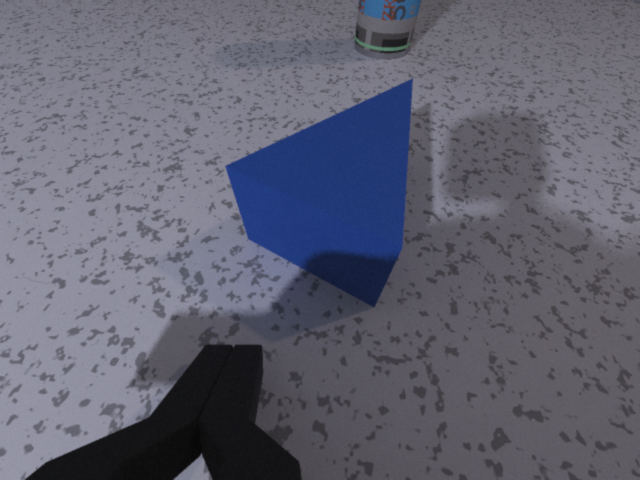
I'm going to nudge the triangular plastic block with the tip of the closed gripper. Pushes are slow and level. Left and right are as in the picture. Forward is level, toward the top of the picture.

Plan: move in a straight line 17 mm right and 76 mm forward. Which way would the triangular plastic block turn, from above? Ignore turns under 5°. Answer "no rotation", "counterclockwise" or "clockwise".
clockwise

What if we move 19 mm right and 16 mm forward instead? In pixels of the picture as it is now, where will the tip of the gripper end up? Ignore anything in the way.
(293, 314)

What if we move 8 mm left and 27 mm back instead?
(189, 460)

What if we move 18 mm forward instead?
(242, 310)
